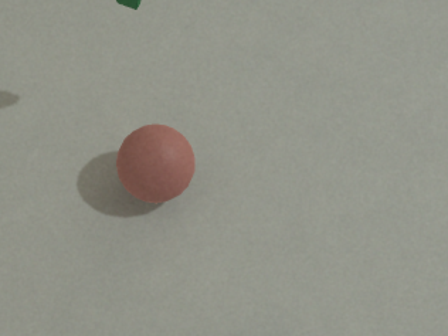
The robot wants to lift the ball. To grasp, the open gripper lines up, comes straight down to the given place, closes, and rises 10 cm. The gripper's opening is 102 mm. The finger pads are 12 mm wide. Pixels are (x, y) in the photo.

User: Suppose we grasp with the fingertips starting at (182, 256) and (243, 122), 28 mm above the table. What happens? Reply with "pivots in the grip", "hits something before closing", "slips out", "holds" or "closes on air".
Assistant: closes on air
